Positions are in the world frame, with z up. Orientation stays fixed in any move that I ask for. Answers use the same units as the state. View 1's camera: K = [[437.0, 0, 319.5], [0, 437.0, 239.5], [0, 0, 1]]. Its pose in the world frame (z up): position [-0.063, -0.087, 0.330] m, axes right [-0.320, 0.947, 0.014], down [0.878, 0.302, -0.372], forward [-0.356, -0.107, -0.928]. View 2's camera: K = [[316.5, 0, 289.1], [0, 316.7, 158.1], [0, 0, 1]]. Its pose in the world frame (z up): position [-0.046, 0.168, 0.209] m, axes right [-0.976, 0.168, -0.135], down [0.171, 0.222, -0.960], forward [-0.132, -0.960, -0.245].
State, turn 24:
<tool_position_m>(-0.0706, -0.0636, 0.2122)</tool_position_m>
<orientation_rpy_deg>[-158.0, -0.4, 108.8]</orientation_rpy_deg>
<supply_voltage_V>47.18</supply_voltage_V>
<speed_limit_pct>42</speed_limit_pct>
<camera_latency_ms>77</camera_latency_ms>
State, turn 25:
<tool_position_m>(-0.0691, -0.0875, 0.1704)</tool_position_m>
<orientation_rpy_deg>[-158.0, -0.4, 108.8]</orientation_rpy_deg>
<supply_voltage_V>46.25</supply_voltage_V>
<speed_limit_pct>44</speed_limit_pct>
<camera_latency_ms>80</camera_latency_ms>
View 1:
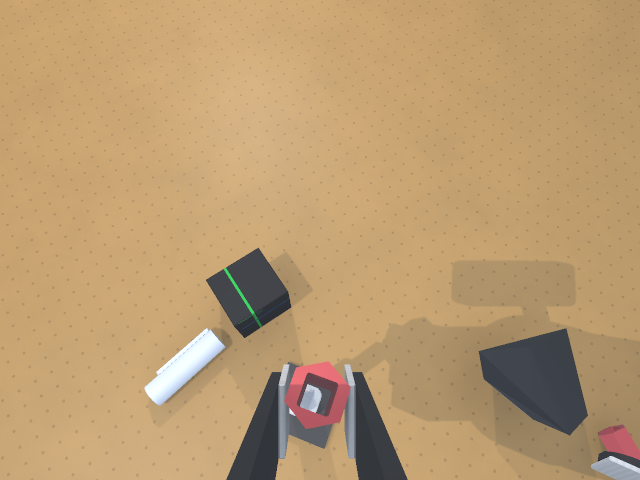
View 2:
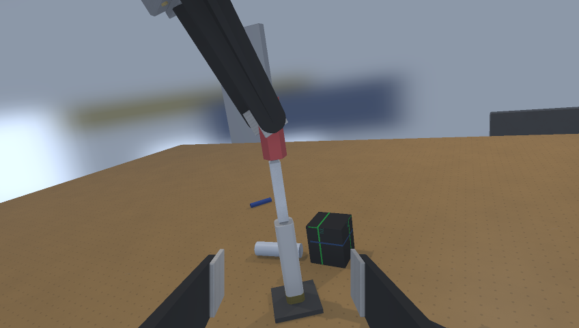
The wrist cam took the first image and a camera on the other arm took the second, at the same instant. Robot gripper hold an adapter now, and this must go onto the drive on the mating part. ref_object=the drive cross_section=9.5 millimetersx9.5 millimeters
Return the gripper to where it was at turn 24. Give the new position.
(-0.0706, -0.0636, 0.2122)

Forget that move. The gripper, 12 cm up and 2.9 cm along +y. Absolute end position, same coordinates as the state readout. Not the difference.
(-0.0691, -0.0585, 0.2904)

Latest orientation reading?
[-158.0, -0.4, 108.8]

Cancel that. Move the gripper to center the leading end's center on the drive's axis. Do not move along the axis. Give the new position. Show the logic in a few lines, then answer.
Now at (-0.0691, -0.0875, 0.1704)
Move by (0.0008, -0.0063, 0.0000)
x: -0.0691 + 0.0008 = -0.0683
y: -0.0875 - 0.0063 = -0.0938
z: 0.1704 + 0.0000 = 0.1704
Final answer: (-0.0683, -0.0938, 0.1704)
